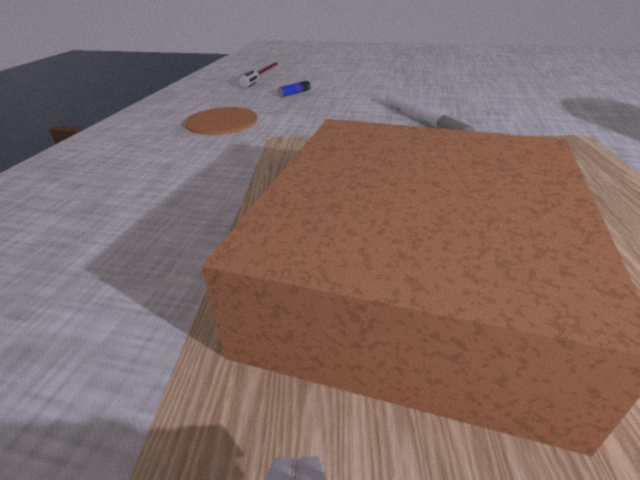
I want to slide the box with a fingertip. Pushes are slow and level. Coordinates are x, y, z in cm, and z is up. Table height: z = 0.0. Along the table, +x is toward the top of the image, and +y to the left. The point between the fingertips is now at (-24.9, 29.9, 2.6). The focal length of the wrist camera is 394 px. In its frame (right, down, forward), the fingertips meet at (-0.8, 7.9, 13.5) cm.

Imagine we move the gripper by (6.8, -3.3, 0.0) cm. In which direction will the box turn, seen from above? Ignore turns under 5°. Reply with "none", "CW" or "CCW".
none

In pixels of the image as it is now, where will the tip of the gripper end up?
(371, 319)
